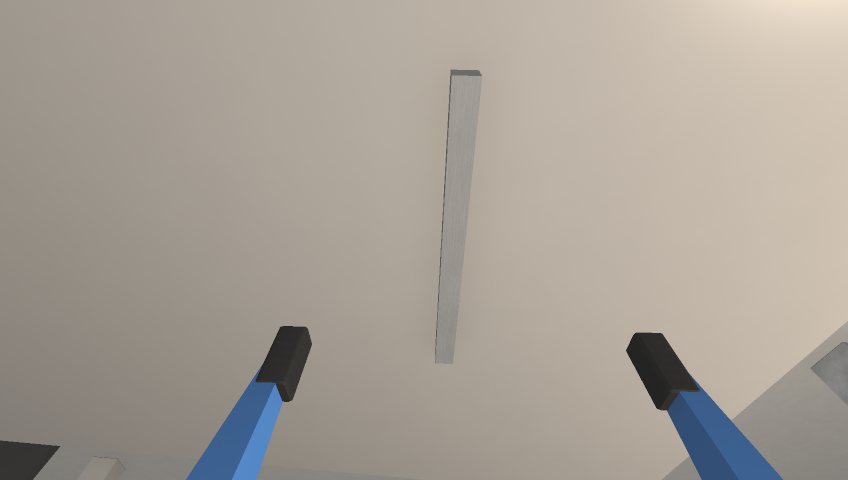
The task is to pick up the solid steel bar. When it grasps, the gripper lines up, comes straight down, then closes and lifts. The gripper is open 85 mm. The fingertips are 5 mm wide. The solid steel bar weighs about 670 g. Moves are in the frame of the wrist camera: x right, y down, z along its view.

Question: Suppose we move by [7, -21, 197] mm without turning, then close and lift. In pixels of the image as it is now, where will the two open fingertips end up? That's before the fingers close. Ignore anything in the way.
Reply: [395, 245] and [500, 246]

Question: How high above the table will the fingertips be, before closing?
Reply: 2 mm

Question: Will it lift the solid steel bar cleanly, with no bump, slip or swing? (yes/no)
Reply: yes
